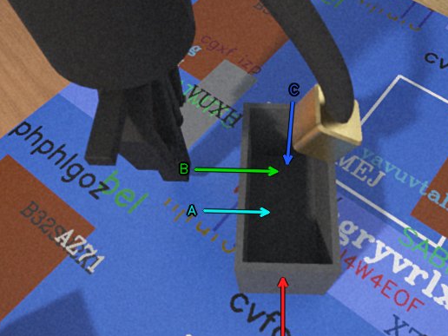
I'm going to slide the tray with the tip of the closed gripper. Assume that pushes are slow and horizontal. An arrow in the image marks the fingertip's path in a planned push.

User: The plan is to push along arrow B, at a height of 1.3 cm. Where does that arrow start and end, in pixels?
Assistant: From (195, 169) to (276, 171)

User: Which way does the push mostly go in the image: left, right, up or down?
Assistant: right

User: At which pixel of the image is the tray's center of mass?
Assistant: (284, 203)

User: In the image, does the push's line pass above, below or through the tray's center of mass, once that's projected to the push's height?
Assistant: Above it

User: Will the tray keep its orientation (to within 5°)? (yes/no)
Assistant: no
